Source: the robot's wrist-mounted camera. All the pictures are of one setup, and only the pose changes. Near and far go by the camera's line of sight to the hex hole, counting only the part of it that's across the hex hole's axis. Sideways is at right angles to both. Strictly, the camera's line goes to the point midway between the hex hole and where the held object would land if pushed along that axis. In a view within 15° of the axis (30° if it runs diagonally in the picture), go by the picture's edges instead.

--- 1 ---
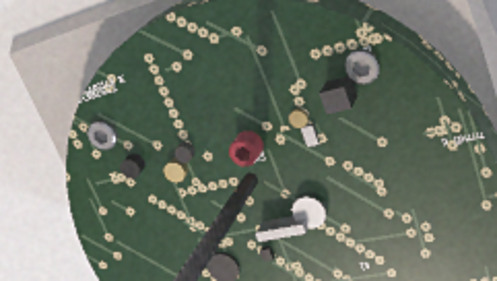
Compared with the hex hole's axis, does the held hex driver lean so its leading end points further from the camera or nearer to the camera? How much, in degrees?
5° further
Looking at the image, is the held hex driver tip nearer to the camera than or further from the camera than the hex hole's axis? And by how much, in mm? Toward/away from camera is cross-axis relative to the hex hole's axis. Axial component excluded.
3.5 mm further
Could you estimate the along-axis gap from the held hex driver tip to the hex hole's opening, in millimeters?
0.3

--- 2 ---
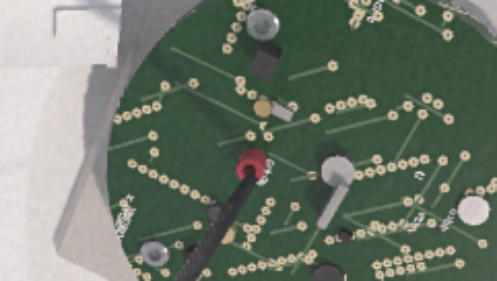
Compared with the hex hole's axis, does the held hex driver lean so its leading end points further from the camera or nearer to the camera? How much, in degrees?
1° further
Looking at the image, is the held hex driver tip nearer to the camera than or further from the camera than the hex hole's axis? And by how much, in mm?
0.7 mm nearer
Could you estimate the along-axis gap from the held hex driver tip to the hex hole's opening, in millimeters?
4.2

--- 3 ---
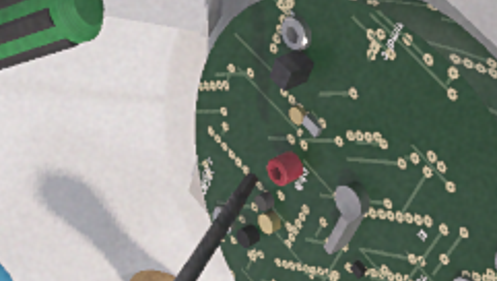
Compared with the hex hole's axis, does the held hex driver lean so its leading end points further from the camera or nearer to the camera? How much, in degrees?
33° further
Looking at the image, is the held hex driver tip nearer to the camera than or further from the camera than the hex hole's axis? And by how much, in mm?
0.7 mm further
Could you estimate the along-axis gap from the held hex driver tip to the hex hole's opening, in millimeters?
5.6

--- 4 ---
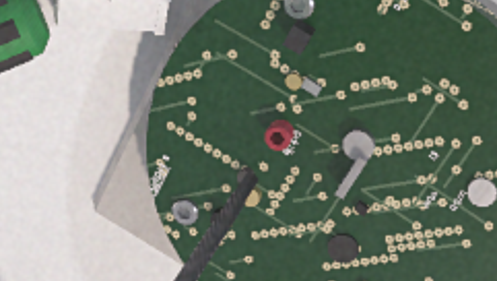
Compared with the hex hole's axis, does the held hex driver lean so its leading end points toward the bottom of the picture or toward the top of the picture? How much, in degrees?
0°
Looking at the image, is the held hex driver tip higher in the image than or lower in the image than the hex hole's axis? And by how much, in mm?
0.0 mm
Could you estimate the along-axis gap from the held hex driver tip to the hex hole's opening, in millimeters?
23.9

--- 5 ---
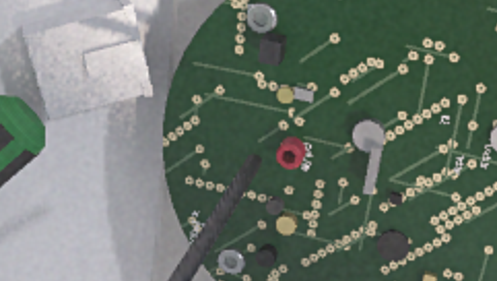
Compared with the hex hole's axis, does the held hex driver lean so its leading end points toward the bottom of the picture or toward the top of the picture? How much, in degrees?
2° up
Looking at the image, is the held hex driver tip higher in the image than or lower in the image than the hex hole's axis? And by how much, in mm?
5.5 mm higher
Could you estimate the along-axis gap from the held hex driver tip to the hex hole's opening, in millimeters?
18.2

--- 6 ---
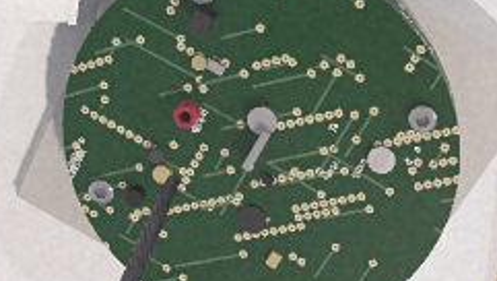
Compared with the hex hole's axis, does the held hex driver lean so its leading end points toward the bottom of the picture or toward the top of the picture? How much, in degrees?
1° down
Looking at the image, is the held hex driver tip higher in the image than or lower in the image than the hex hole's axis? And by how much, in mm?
2.0 mm lower
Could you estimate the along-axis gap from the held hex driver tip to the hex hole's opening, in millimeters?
32.6

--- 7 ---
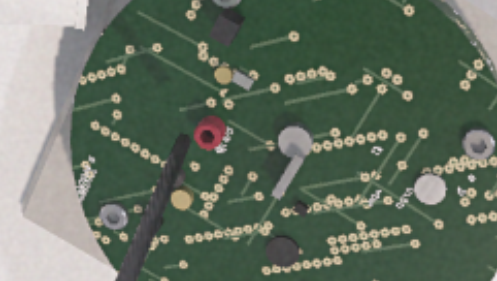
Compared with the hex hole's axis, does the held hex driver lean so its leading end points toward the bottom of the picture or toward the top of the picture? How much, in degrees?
2° up
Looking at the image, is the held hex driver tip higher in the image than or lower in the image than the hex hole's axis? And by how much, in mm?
1.3 mm higher
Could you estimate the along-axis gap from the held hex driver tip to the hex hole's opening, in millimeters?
6.7

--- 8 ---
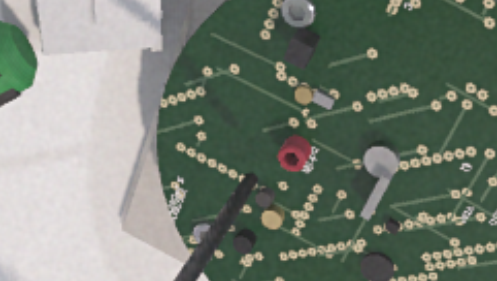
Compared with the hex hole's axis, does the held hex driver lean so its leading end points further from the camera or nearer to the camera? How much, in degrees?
9° further
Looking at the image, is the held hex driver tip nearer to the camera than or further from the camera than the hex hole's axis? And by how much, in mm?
6.0 mm further
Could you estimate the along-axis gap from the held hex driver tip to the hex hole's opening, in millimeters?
4.9
